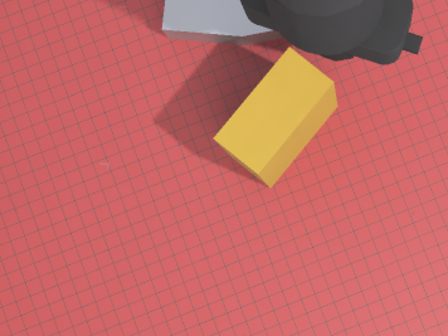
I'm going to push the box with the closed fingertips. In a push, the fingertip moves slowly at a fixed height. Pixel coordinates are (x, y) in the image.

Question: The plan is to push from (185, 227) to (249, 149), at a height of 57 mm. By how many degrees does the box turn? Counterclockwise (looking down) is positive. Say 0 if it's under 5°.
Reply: 0
